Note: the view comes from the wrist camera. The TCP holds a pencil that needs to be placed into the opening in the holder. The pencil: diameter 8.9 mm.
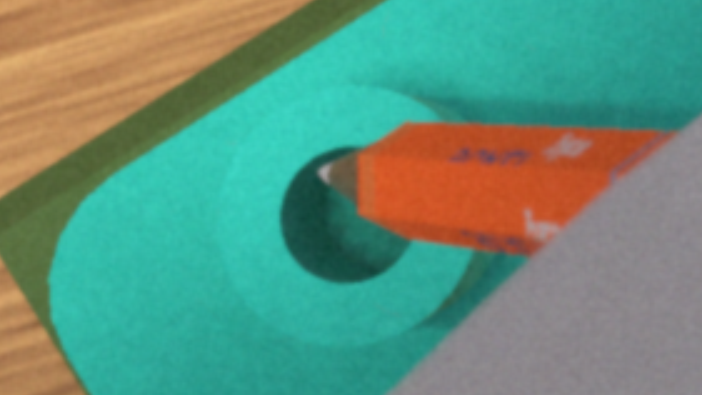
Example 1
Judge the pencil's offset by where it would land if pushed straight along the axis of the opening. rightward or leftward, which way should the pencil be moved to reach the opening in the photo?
rightward

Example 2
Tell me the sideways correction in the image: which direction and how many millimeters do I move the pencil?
Right, 0.8 mm

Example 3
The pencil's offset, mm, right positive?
-0.8 mm

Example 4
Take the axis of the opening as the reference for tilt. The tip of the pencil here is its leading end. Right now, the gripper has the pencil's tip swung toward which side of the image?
Left

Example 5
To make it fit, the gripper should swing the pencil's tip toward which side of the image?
Right

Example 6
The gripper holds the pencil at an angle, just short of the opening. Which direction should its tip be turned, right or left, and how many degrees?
Right, 28.5 degrees

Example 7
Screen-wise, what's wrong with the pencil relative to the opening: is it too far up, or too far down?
It's too far up on the screen.

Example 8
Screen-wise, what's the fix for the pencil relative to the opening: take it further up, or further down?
Take it further down on the screen.

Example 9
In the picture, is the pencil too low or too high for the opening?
It's too high in the picture.

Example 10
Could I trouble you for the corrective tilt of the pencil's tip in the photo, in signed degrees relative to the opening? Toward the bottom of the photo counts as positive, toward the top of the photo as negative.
+1.7°

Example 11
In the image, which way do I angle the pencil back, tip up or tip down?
Tip down

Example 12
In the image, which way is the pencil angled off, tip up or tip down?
Tip up
